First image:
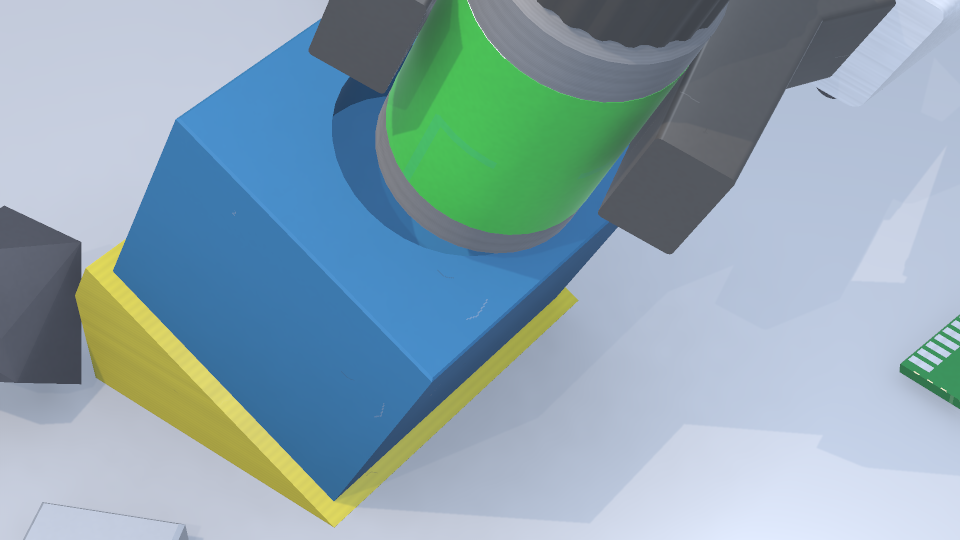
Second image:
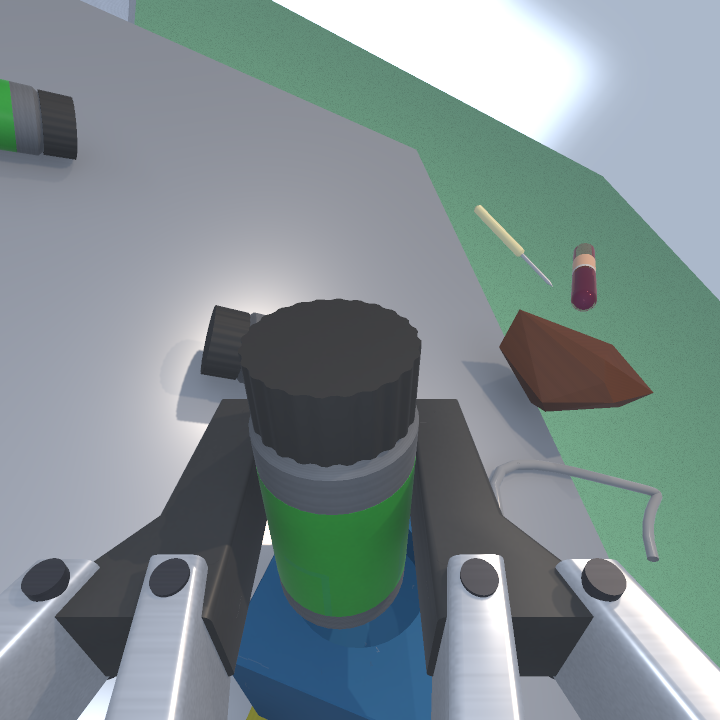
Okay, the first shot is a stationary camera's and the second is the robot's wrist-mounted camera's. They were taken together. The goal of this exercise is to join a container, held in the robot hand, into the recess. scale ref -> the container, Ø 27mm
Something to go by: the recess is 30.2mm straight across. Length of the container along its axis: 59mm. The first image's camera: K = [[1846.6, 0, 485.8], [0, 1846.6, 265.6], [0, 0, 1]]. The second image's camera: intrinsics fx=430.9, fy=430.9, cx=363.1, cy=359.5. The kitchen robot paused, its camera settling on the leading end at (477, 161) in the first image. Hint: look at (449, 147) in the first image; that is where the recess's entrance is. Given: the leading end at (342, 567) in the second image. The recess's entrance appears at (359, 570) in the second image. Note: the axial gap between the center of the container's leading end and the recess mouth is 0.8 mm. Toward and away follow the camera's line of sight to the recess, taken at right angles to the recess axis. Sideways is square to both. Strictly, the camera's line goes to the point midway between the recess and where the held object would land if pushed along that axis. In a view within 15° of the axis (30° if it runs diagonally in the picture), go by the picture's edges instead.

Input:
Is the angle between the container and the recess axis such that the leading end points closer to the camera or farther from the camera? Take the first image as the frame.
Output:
Farther
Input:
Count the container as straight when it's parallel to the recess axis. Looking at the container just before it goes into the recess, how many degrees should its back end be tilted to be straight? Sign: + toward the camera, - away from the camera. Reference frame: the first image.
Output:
-3°
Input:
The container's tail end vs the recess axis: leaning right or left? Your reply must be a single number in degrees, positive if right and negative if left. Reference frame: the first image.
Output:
-2
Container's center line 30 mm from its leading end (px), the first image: (559, 31)
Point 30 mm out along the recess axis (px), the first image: (540, 10)
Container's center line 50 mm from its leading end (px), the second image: (333, 391)
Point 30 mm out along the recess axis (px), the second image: (353, 488)
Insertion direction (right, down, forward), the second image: [0.03, 0.79, 0.61]
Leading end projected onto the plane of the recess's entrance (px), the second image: (342, 569)
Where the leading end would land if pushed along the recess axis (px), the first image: (474, 165)
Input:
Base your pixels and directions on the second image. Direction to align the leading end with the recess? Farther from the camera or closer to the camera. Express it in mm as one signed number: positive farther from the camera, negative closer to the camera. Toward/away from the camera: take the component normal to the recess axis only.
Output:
-1
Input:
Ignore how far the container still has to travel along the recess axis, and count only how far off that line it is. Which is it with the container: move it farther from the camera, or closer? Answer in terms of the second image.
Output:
Move it closer to the camera, 1 mm.
